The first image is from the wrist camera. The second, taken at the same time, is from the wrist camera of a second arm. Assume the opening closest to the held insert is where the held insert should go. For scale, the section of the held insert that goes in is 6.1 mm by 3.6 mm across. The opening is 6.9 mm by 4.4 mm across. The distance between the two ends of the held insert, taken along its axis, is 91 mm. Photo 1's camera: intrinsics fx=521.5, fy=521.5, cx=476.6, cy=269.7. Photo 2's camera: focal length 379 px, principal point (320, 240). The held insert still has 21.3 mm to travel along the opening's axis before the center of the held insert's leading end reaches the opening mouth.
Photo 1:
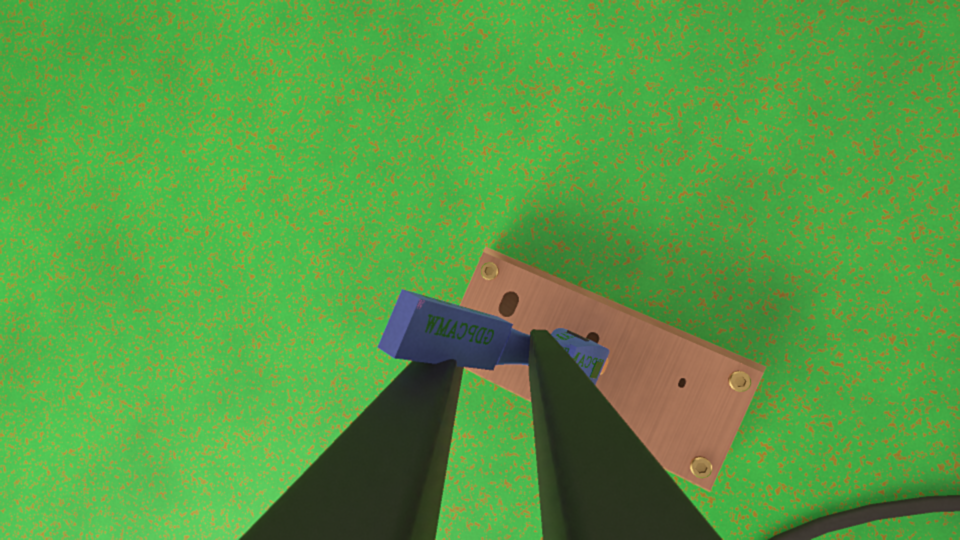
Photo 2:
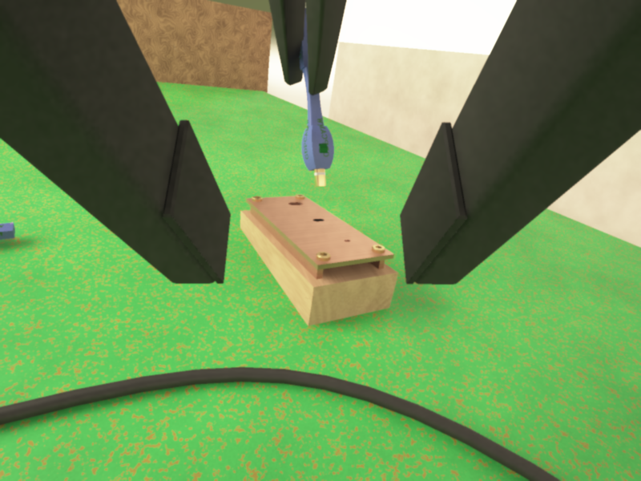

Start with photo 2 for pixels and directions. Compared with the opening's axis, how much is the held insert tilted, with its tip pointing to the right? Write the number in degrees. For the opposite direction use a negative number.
10

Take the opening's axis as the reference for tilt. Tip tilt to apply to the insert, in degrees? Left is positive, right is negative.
+10°

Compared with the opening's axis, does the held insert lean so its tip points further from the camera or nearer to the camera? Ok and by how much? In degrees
19 degrees nearer

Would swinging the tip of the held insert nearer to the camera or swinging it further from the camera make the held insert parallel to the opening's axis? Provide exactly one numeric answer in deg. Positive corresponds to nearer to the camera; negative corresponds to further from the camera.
-19

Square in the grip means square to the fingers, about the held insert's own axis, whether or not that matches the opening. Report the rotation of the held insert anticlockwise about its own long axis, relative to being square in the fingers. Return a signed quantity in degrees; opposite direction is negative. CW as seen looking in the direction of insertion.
-25

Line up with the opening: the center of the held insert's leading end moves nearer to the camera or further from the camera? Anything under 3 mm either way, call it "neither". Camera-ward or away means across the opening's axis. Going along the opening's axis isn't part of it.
further

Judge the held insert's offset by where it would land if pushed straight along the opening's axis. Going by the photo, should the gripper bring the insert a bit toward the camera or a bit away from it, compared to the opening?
A bit away from the camera, 6.9 mm.

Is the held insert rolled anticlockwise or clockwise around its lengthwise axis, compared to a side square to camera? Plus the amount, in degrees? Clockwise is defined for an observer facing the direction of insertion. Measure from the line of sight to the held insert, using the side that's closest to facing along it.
Can't tell exactly from this view: probably between 6 degrees anticlockwise and 47 degrees anticlockwise. A closer look or another angle would help.
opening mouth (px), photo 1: (591, 341)
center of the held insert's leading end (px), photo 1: (601, 364)
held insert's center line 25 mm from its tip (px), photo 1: (566, 357)
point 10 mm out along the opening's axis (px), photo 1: (590, 343)
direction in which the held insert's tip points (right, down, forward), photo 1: [0.55, 0.22, 0.80]
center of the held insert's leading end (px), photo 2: (320, 186)
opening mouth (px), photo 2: (318, 220)
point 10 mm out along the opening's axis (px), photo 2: (320, 203)
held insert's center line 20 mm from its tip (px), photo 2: (317, 148)
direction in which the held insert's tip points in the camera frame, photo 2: [0.08, 0.99, 0.06]
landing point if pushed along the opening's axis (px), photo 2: (317, 223)
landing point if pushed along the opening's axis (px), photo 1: (602, 359)

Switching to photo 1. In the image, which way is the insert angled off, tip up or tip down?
Tip down
